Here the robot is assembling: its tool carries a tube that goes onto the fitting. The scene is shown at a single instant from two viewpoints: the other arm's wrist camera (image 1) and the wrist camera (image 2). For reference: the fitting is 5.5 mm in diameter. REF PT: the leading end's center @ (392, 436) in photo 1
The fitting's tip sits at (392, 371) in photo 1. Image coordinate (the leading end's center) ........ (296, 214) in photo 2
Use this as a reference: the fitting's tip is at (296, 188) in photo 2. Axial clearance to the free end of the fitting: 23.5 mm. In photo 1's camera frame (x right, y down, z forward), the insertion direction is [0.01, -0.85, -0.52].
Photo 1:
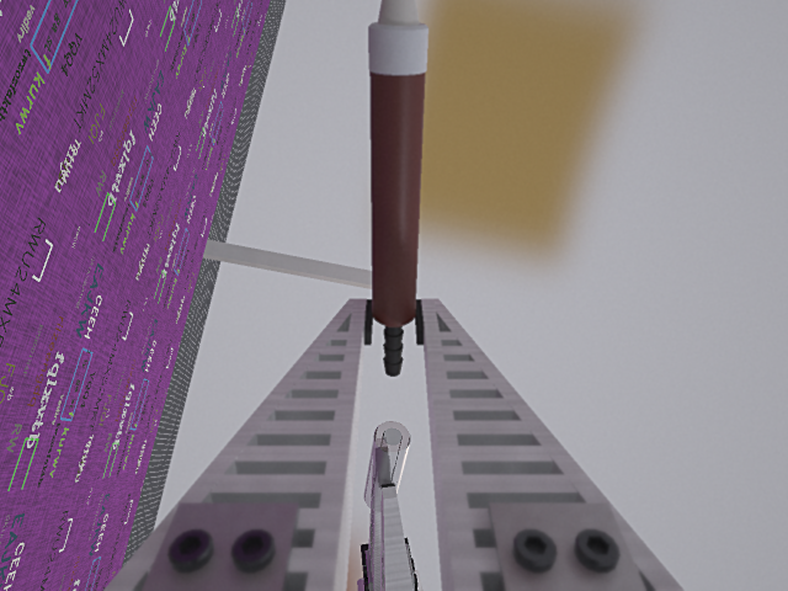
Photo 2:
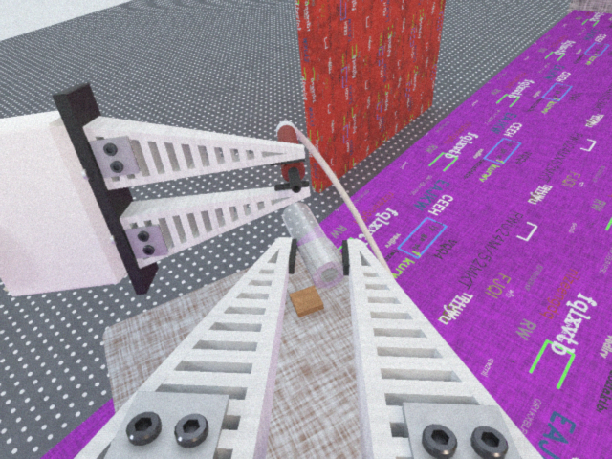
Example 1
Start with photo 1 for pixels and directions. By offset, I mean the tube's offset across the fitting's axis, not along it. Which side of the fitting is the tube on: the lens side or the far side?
the lens side

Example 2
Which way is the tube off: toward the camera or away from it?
Toward the camera, 2 mm.

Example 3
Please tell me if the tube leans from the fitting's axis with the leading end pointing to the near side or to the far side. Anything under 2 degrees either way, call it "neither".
Near side

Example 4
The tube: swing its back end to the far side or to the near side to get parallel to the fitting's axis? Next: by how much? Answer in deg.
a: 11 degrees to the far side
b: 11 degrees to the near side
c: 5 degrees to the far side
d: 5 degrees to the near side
b

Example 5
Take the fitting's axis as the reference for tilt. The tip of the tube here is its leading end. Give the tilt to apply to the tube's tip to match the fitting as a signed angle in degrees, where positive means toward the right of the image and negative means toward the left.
-6°

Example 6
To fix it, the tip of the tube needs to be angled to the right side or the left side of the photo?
It needs to be angled to the left side.
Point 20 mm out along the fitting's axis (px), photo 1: (392, 423)
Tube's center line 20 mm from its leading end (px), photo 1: (385, 470)
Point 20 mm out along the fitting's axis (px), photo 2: (300, 209)
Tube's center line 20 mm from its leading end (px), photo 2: (312, 243)
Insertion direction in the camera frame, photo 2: [-0.09, -0.50, 0.86]
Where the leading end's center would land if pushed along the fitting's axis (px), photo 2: (292, 189)
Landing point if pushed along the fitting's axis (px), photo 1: (393, 376)
